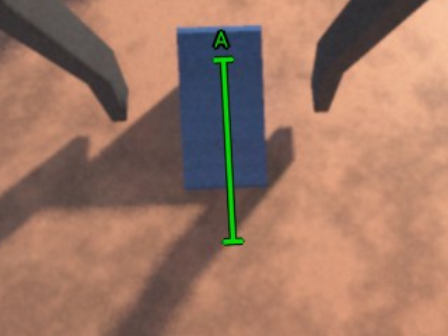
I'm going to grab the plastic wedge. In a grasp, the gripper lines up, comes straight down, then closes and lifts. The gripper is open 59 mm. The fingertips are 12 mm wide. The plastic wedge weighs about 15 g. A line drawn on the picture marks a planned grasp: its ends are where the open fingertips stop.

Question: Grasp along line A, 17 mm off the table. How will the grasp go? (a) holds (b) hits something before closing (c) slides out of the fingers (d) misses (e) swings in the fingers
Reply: b
